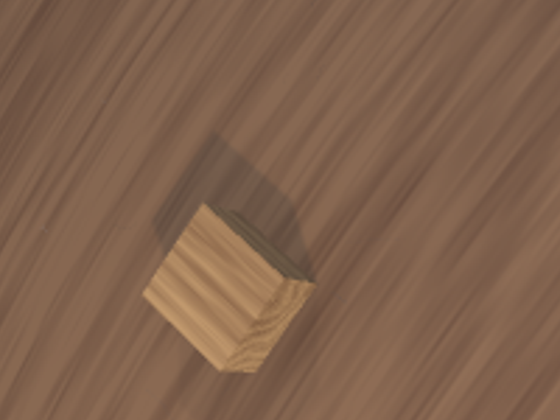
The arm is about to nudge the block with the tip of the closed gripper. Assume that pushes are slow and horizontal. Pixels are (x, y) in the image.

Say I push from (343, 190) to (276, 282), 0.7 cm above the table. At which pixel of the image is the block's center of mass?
(228, 288)

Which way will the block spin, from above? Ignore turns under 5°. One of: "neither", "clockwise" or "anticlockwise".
clockwise
